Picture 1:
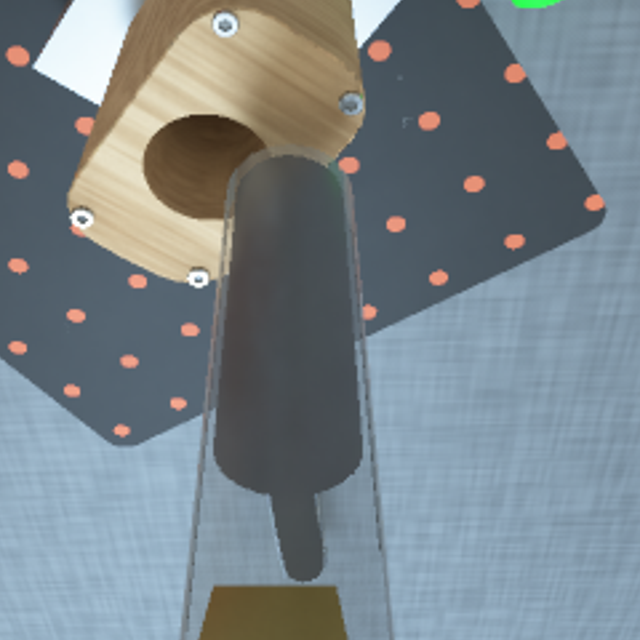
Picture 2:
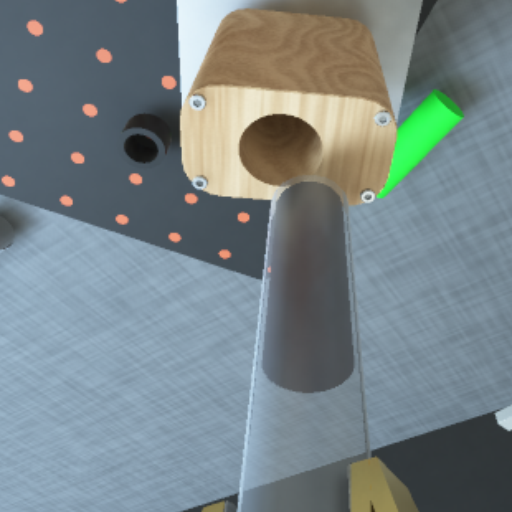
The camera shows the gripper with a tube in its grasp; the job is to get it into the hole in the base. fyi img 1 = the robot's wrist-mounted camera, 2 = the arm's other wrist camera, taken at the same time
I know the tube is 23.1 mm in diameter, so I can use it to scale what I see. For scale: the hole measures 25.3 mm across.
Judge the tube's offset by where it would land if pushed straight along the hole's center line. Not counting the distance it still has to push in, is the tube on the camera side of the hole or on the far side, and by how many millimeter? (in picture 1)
On the camera side, 2.2 mm.
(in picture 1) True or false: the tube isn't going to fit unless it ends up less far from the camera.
False
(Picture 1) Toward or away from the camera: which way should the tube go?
Away from the camera
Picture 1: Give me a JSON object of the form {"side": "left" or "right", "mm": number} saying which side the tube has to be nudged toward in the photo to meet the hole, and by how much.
{"side": "left", "mm": 15.7}
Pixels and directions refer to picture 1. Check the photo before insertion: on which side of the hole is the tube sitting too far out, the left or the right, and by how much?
The right, 15.7 mm
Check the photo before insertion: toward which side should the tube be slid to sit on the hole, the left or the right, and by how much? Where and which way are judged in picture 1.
The left, 15.7 mm
